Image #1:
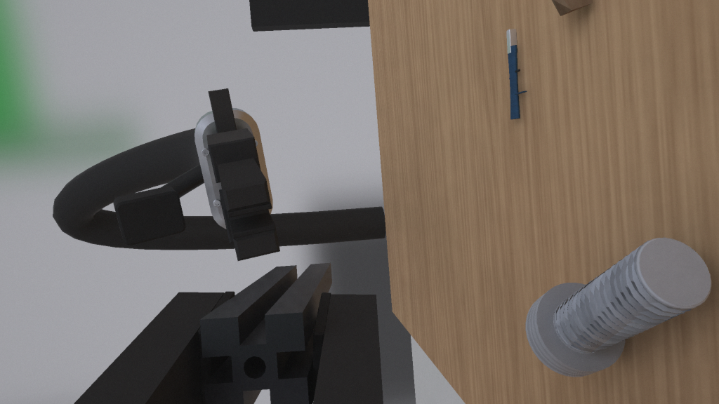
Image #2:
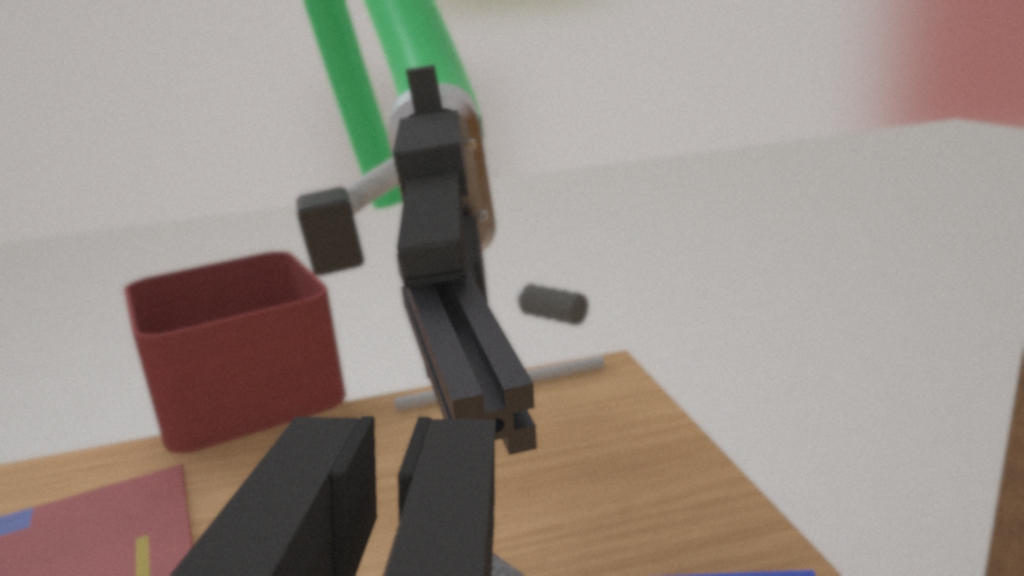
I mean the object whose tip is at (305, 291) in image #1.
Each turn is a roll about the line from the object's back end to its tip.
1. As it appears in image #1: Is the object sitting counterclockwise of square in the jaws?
Yes

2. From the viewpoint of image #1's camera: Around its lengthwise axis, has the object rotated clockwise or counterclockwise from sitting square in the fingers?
Counterclockwise

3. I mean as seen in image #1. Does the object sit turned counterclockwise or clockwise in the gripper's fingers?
Counterclockwise

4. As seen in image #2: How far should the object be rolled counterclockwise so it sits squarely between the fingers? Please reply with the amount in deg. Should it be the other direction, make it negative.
5
